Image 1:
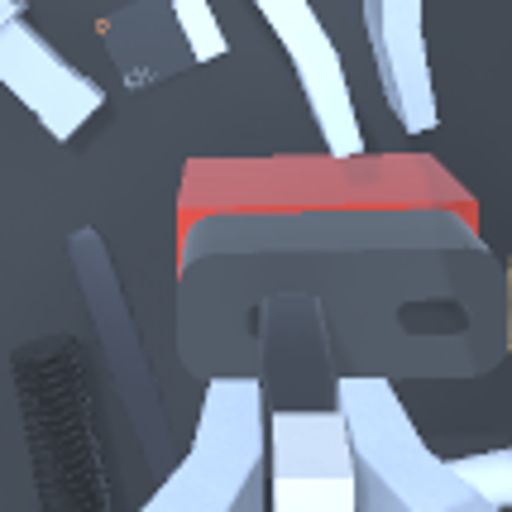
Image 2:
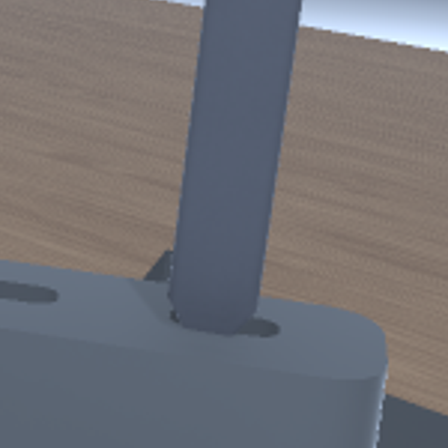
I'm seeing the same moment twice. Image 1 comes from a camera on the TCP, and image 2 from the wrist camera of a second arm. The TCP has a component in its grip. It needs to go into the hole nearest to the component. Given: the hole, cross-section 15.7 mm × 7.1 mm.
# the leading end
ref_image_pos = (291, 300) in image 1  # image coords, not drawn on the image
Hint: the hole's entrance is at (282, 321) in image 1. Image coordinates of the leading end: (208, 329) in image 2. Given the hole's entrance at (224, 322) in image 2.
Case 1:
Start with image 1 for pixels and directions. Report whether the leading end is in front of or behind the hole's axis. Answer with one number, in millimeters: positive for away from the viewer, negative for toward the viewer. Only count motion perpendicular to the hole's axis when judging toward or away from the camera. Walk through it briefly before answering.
Image 1: leading end at (291, 300), hole at (282, 321)
Image 2: leading end at (208, 329), hole at (224, 322)
Let g be the gap along the axis, d the offset away from image 1's camera, and s the offset to the right in image 1
s ≈ 2.4 mm
In image 1 it looks -3.7 mm out along the axis: 0.28 g + 0.96 d - 0.01 s = -3.7
In image 2 it looks -1.3 mm out along the axis: 0.93 g + 0.36 d - 0.04 s = -1.3
Solving: g = 0.2 mm, d = -3.9 mm
Final answer: -3.9
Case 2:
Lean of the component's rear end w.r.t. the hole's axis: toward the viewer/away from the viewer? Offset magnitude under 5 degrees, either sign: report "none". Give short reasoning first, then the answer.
If it were straight, the component would be seen about 16° from end-on
It's seen about 14° from end-on
Its rear end leans 16 - 14 = 2° toward the viewer, so its leading end points away from the viewer
Final answer: none
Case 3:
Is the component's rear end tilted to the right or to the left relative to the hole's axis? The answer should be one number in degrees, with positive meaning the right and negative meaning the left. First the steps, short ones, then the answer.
Leading end at (291, 300)
50 mm back along its center line: (297, 378)
If it were straight, that would be at (305, 383)
The difference has a component of 6.5 px to the left
At about 5.96 px/mm, that's 6.5 / 5.96 = 1.1 mm
Its rear end leans asin(1.1 / 50) = 1° that way, so its leading end points to the right
Final answer: -1
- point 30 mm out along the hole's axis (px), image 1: (288, 368)
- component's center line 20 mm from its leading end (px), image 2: (227, 192)
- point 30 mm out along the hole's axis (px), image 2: (247, 115)
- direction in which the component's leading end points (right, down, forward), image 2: [-0.07, 0.96, 0.27]
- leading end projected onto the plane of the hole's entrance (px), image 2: (208, 331)
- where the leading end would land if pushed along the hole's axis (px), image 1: (291, 300)
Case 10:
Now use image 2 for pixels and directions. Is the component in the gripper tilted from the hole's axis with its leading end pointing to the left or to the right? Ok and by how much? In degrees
left, 1 degree
